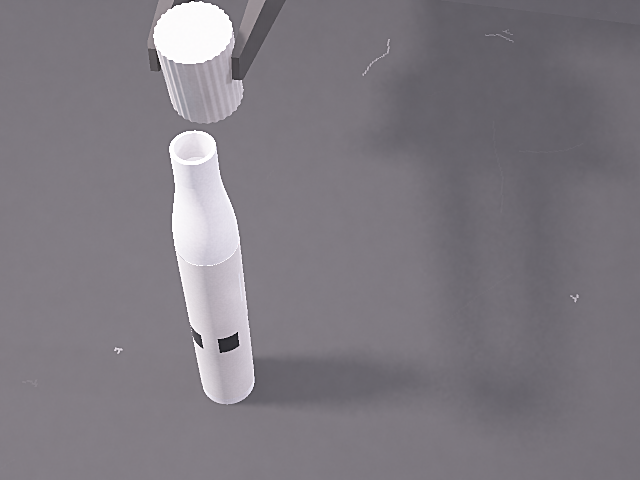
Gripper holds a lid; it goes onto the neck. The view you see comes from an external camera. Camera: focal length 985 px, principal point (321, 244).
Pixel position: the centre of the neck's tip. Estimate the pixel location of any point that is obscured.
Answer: (192, 147)
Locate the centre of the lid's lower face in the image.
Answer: (207, 93)
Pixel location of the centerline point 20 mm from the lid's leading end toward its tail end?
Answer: (194, 39)
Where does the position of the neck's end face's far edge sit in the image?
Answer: (190, 130)
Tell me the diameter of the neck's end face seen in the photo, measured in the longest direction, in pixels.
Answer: 47 px
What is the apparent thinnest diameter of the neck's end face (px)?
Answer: 34 px
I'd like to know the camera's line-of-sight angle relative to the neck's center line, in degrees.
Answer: 43°
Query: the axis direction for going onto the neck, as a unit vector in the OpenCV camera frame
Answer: [0.00, 0.60, 0.80]
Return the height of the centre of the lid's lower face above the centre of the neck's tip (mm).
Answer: 22 mm
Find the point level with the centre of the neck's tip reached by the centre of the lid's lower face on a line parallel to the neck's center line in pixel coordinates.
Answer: (215, 155)
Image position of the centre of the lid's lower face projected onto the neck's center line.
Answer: (183, 84)
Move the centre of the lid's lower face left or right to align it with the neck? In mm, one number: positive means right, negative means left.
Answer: -5
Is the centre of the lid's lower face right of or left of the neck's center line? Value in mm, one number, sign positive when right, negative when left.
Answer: 5
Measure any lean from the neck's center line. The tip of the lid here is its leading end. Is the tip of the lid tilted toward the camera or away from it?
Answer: away
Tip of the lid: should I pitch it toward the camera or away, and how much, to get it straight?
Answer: Toward, 9°
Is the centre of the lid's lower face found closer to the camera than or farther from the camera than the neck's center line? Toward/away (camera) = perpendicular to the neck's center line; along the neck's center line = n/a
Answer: Closer
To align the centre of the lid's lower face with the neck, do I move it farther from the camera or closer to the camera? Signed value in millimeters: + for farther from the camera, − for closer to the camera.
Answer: 4
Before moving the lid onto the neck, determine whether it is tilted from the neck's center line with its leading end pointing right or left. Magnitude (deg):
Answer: Right, 4°
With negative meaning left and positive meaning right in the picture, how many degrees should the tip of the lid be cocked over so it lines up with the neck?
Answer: -4°
